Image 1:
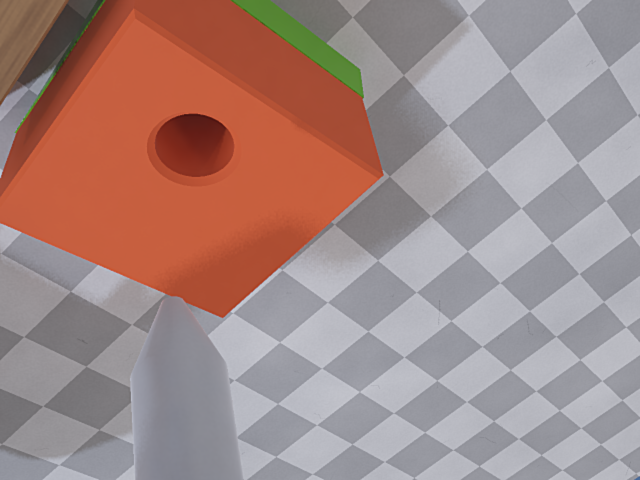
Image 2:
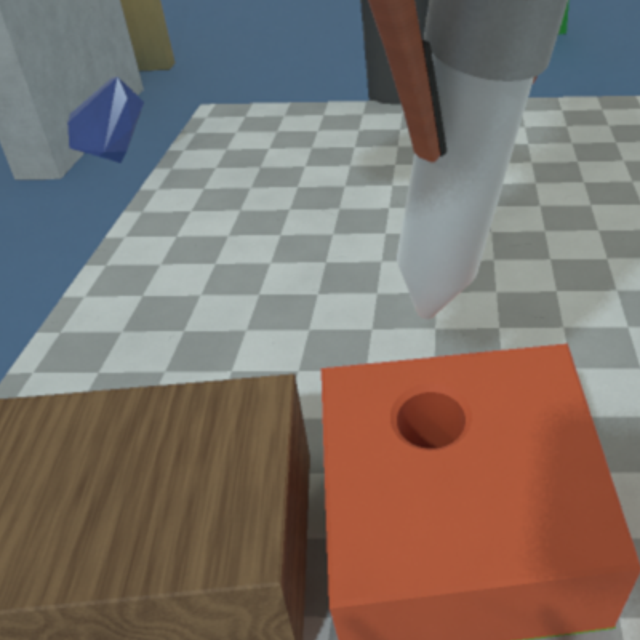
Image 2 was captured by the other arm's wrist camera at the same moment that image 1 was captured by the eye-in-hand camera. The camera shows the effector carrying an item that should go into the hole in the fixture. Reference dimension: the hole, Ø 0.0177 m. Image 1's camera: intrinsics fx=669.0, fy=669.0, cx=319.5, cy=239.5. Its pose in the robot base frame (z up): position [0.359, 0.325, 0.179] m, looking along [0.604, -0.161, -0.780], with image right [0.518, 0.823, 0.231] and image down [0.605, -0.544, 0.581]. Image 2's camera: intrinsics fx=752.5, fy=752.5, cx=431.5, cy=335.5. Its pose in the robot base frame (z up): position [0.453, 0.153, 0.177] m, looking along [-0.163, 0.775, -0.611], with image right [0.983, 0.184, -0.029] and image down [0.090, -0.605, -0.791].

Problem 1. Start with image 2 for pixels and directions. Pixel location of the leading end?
[426, 311]
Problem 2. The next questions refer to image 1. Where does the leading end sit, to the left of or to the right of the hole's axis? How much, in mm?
left, 2.9 mm
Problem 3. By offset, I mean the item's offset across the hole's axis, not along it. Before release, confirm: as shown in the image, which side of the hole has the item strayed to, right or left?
Left
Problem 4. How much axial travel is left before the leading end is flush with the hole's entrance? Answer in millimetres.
42.5 mm
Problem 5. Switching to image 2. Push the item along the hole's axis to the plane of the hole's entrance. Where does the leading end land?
[428, 428]
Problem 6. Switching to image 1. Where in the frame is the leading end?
[172, 302]
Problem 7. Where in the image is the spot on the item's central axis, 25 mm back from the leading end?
[185, 433]
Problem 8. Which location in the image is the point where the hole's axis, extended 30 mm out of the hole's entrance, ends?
[191, 245]
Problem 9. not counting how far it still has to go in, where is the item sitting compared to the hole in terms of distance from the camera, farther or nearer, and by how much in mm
farther, 2.4 mm
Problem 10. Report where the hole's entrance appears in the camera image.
[194, 150]
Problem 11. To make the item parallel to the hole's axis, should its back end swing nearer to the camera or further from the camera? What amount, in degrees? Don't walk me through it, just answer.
nearer, 6.3 degrees
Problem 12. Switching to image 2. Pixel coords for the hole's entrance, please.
[431, 415]
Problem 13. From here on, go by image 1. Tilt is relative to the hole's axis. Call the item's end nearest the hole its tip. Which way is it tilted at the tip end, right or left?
left
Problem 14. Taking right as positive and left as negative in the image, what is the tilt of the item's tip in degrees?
-7.2°
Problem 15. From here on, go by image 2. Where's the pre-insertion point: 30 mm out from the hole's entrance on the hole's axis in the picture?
[430, 337]
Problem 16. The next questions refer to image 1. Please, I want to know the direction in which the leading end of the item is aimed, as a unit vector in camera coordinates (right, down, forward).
[-0.21, -0.78, 0.59]
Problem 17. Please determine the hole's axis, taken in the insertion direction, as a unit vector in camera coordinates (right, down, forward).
[-0.11, -0.70, 0.70]
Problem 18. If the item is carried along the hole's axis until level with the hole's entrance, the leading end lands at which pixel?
[181, 158]
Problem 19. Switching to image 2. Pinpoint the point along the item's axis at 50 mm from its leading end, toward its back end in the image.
[474, 100]
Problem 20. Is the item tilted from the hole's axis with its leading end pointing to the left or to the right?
left
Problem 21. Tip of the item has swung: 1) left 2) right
1
